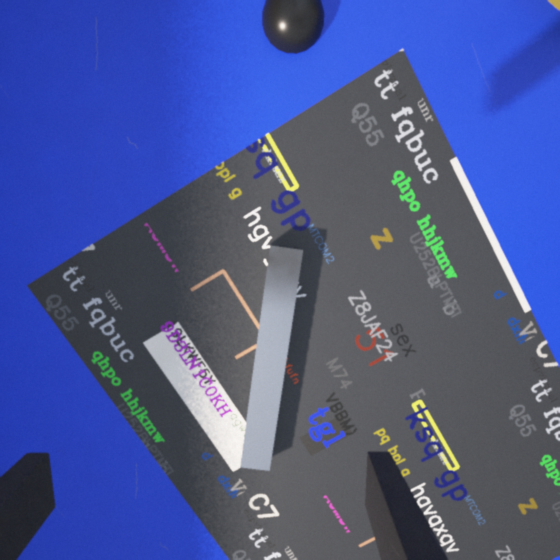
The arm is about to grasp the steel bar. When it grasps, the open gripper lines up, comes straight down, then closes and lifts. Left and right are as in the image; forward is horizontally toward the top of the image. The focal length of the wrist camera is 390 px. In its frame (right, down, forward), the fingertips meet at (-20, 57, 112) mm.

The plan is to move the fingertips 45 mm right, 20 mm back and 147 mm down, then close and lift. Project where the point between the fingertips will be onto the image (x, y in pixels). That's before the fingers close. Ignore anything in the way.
(315, 354)

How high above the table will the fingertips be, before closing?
5 mm

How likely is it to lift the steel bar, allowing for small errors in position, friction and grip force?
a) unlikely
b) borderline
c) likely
c

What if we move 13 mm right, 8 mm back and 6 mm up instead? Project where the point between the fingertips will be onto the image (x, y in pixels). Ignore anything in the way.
(253, 520)
